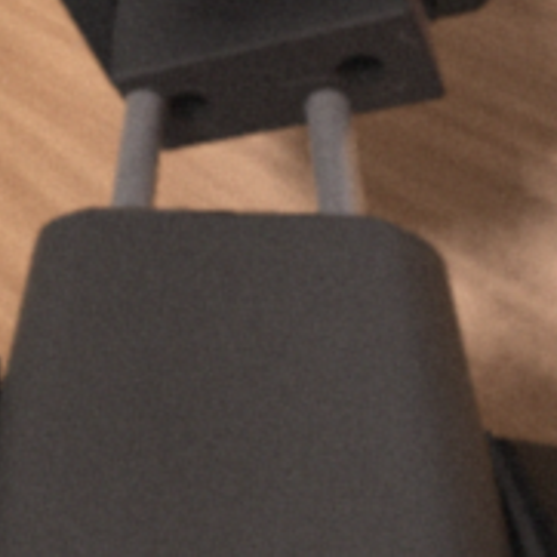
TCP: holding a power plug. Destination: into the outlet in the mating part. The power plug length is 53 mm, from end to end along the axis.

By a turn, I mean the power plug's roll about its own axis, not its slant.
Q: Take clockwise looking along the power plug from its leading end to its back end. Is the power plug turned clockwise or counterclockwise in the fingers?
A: Clockwise
